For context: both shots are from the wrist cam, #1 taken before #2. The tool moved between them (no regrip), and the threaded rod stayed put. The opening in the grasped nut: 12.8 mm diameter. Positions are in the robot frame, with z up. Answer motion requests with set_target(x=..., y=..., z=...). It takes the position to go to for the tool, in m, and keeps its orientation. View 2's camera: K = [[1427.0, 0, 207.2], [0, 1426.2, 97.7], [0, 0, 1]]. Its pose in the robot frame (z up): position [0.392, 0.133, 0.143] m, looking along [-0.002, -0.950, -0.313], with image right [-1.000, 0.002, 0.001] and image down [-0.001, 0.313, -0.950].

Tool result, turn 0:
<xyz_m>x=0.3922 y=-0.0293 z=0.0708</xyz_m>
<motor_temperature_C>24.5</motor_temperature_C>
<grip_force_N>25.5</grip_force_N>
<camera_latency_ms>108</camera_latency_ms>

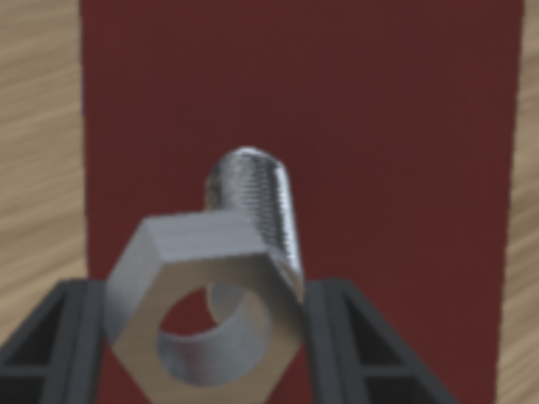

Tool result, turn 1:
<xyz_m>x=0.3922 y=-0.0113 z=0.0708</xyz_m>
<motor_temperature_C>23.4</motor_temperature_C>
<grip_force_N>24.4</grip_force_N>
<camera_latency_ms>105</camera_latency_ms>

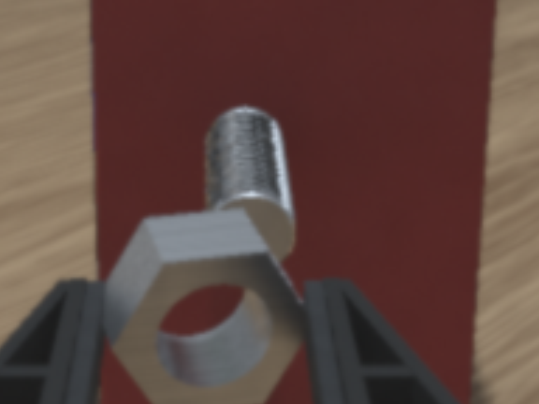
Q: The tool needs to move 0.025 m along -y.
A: set_target(x=0.3922, y=-0.0363, z=0.0708)

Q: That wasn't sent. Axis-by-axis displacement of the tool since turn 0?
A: x=0.0000 y=0.0180 z=0.0000
